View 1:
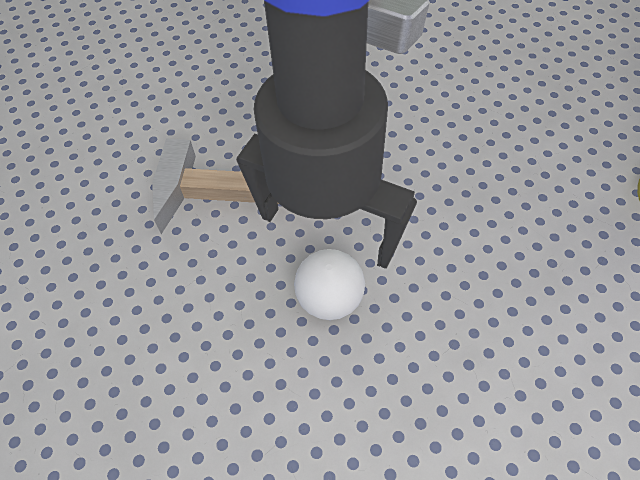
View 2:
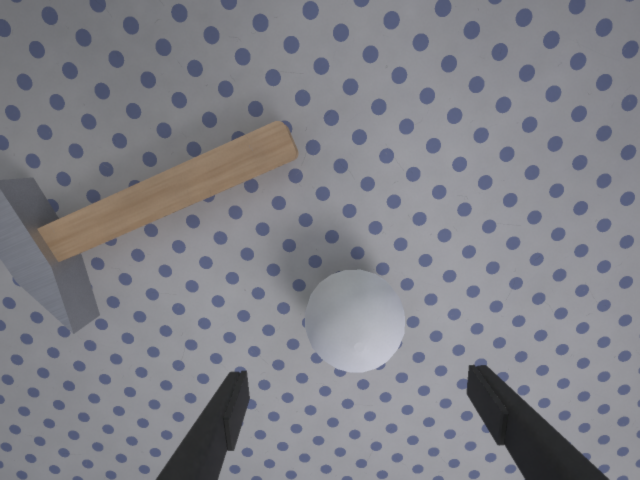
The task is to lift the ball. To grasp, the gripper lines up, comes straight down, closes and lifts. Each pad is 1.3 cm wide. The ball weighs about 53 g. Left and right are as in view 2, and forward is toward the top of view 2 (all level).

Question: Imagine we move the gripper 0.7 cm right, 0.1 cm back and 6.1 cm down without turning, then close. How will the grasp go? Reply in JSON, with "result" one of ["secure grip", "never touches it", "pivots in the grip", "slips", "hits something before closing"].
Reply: {"result": "secure grip"}
